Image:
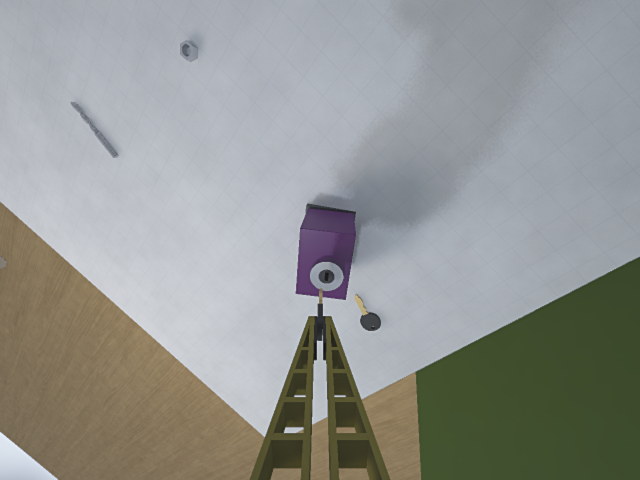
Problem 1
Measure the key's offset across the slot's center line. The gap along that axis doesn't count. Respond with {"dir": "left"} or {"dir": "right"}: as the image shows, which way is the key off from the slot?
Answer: {"dir": "left"}
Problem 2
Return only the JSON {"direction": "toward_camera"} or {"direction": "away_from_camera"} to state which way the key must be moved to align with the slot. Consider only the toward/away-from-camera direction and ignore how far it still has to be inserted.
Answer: {"direction": "toward_camera"}
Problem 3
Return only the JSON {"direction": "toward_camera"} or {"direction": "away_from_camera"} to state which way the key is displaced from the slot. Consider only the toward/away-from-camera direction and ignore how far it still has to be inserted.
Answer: {"direction": "away_from_camera"}
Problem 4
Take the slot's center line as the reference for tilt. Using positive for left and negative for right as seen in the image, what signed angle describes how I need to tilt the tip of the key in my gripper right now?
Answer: -3°
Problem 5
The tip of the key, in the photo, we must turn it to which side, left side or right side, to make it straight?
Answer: right
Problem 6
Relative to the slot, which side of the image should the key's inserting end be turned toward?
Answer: Right
